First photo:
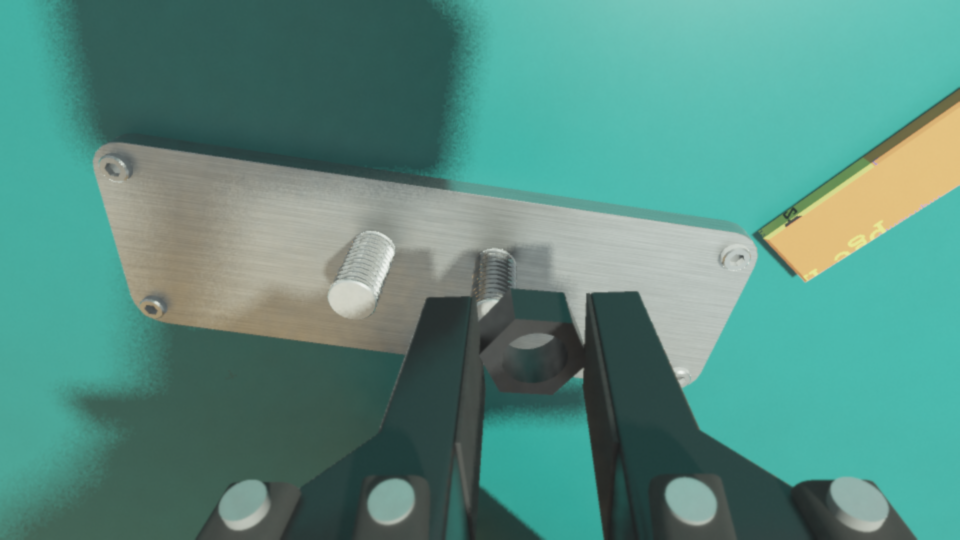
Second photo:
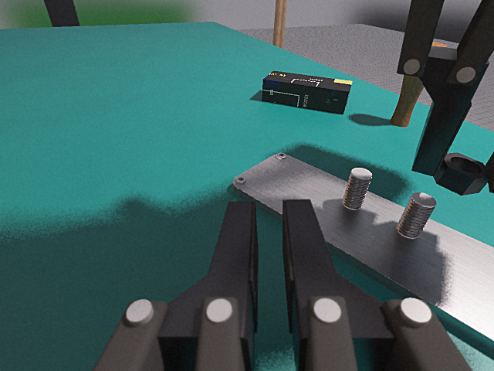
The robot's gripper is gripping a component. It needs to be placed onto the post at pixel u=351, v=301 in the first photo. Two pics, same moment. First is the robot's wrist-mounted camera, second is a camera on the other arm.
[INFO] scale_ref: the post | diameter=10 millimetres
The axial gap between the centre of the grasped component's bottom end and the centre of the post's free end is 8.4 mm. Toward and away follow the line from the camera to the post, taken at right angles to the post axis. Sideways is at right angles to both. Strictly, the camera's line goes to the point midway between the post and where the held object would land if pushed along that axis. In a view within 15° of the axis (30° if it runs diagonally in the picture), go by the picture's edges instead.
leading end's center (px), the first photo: (528, 325)
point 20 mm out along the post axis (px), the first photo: (320, 375)
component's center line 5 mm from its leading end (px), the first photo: (532, 344)
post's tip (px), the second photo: (361, 172)
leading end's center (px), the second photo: (453, 181)
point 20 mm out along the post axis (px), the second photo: (374, 134)
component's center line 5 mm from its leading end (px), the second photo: (460, 172)
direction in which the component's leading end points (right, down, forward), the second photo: [-0.11, 0.76, 0.64]
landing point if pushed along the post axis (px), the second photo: (444, 197)
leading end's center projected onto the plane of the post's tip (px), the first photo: (527, 297)
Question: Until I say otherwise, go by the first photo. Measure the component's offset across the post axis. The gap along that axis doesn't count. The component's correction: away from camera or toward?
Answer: Away from the camera.
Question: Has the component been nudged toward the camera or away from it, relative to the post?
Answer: Toward it
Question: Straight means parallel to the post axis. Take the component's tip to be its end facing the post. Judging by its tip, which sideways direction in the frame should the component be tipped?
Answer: Right
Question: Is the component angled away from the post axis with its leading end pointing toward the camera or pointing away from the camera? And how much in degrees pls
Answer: away, 1.5°
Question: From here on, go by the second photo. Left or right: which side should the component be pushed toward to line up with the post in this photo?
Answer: left
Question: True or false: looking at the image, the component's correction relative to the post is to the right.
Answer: False
